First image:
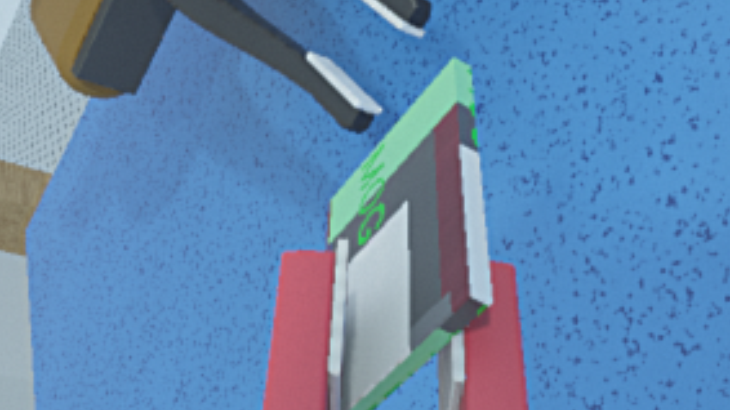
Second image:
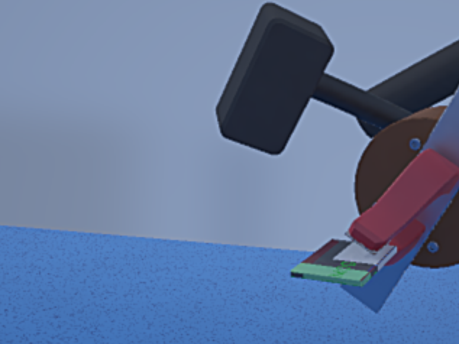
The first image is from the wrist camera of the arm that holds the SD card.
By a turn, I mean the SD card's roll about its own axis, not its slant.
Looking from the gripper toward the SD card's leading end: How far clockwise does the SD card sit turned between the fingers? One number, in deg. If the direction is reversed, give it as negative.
31

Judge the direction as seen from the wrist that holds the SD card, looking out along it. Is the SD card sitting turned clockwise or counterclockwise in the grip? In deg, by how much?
31° clockwise
